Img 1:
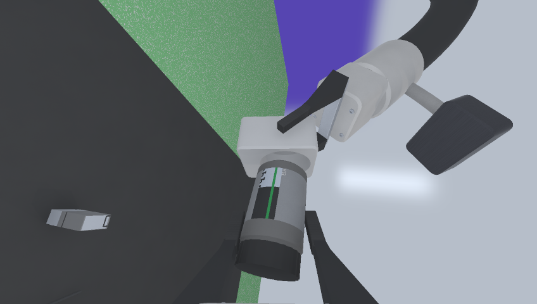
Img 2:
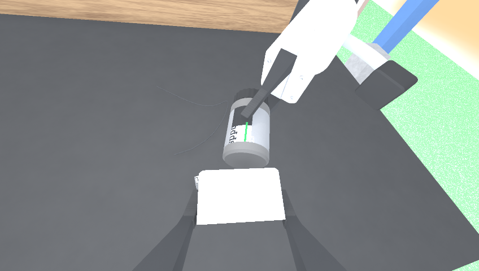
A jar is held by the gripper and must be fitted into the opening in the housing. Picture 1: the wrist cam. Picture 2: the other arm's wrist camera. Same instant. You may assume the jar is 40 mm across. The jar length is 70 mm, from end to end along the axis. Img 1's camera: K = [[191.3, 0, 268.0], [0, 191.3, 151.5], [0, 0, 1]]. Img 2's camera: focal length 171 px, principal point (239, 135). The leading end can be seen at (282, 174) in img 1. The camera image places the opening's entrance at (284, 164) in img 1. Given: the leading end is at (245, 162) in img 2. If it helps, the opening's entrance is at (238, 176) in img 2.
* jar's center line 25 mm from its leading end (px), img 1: (277, 202)
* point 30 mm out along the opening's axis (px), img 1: (284, 198)
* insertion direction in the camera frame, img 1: [0.05, -0.84, 0.54]
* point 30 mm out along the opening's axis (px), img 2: (237, 142)
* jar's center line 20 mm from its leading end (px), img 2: (247, 141)
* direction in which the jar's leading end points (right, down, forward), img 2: [-0.11, 0.84, -0.53]
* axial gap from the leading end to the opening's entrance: 12 mm
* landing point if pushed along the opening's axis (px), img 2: (246, 176)
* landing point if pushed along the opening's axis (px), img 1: (282, 161)

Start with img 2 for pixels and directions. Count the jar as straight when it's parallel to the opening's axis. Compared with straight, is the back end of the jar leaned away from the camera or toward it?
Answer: Away from the camera

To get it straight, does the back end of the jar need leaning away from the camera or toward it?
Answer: Toward the camera

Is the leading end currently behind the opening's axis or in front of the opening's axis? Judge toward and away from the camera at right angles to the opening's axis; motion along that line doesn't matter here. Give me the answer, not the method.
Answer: behind

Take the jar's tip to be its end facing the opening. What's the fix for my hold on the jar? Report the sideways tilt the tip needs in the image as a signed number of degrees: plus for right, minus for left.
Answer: 9°

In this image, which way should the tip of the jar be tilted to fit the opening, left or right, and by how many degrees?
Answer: Right, 9 degrees
